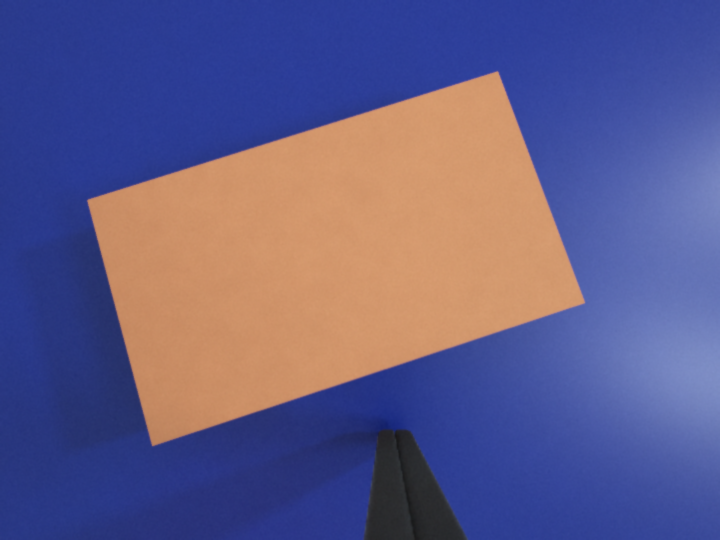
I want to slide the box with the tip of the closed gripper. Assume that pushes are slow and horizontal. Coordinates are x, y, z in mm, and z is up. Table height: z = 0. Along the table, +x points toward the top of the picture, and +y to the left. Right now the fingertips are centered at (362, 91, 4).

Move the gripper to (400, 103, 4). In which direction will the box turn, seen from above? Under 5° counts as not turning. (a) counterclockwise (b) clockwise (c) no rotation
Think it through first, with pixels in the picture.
The push goes from (394, 438) to (354, 312).
In the picture, it goes mostly up.
The center of mass is at (335, 256).
The push's line passes through the center of mass.
Pushing up, through the center of mass, slides it with almost no turn.
Answer: c
